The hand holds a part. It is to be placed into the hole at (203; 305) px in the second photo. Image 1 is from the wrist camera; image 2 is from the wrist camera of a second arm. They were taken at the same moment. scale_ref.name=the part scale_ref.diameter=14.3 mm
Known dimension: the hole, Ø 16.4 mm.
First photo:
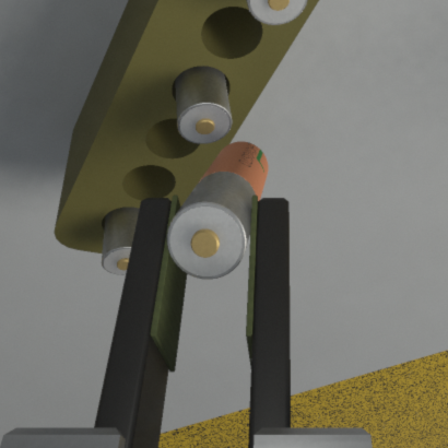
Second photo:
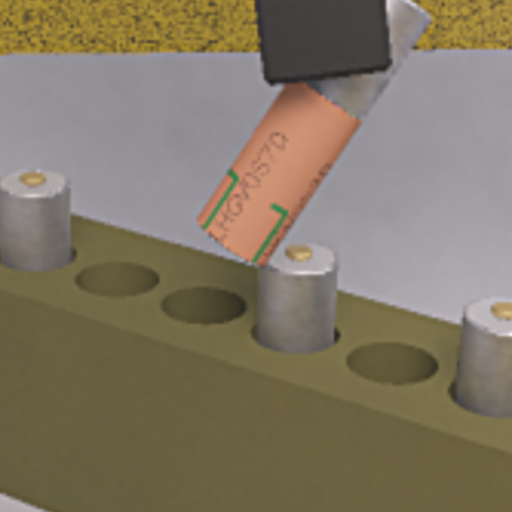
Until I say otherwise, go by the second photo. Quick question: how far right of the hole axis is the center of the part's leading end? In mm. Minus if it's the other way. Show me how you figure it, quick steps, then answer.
Tip at [230, 243], hole at [203, 305]
Gap along the axis ≈ 20.6 mm
Pushed straight in, it lands at [227, 351]
Its miss has a component of 24.7 px right
Scale that way ≈ 5.44 px/mm
Offset = 24.7 / 5.44 = 4.5 mm
=> 4.5
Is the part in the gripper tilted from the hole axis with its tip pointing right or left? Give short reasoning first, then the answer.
Tip at [230, 243]
30 mm back along its center line: [328, 95]
If it were straight, that would be at [234, 72]
The difference has a component of 96.7 px right
At about 6.04 px/mm, that's 96.7 / 6.04 = 16.0 mm
Its rear end leans asin(16.0 / 30) = 32° that way, so its tip points left
=> Left
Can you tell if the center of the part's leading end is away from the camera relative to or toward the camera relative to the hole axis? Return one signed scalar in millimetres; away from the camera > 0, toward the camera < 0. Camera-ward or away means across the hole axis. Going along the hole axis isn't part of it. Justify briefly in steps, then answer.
The second photo: tip at [230, 243], hole at [203, 305]
The first photo: tip at [241, 167], hole at [173, 139]
Let g be the gap along the axis, d the offset away from the second photo's camera, and s the offset to the right in the second photo
s ≈ 4.5 mm
In the second photo it looks 10.7 mm out along the axis: 0.9 g + 0.43 d = 10.7
In the first photo it looks 17.7 mm across the axis (right is positive): -0.99 d - 0.16 s = 17.7
Solving: g = 20.8 mm, d = -18.6 mm
=> -18.6
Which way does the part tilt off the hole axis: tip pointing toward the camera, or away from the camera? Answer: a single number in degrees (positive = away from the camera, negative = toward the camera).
-12
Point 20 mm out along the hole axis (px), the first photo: [175, 189]
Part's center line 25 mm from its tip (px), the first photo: [227, 196]
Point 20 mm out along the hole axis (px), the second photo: [205, 205]
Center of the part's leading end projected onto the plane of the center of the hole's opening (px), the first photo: [233, 117]
